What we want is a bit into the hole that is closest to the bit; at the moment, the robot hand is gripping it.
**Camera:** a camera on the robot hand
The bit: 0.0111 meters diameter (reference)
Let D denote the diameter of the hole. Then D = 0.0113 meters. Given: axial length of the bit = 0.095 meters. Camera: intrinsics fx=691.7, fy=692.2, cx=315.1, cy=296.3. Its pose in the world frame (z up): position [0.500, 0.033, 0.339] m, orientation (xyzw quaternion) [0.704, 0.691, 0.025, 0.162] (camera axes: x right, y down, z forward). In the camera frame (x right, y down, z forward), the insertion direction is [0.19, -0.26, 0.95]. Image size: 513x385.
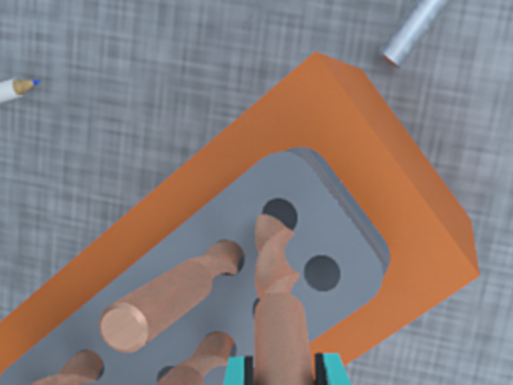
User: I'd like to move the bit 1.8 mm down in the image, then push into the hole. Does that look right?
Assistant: No. That move goes the wrong way. Swing the bit's tail end 15 degrees left and 11 degrees up in the image, pivoting on its leading end. Move the bit 1.8 mm up in the image. Then push it straight in.
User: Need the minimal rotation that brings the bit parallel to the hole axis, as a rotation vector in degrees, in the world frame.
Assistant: [15, -12, 0]
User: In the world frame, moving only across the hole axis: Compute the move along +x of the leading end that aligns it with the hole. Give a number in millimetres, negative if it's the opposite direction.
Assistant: -1.8
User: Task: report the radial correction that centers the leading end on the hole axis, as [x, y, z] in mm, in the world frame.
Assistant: [-1.8, 0.2, 0.0]
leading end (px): (273, 226)
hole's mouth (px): (279, 217)
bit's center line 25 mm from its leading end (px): (276, 262)
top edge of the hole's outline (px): (278, 198)
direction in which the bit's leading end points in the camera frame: [-0.08, -0.45, 0.89]
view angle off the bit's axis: 21 degrees
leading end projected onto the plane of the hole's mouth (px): (278, 223)
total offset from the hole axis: 1.8 mm
